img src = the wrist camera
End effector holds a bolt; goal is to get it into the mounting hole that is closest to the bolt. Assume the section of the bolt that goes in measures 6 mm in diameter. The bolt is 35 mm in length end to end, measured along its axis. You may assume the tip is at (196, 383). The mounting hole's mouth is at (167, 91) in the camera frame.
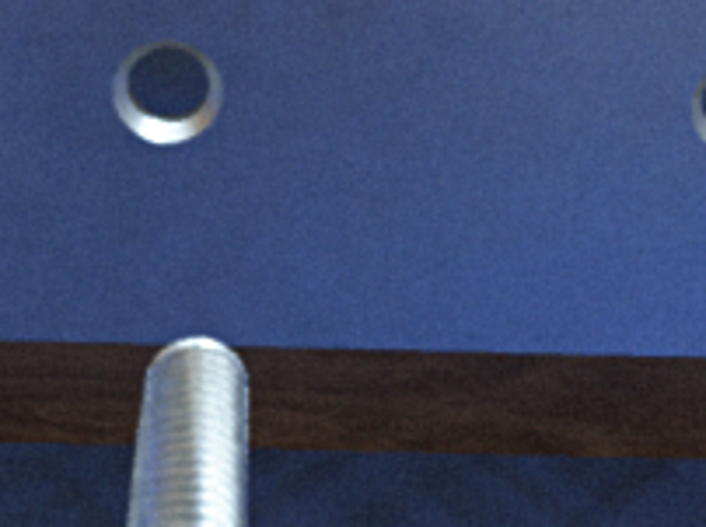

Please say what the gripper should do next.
Tilt the bolt's back end 4° away from the camera, pivoting on its tip. Move the bolt 3.7 mm left and 0.7 mm toward the camera. Then slide it straight in.
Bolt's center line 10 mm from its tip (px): (188, 499)
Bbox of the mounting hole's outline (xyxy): [126, 53, 208, 129]
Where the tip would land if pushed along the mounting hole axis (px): (214, 104)
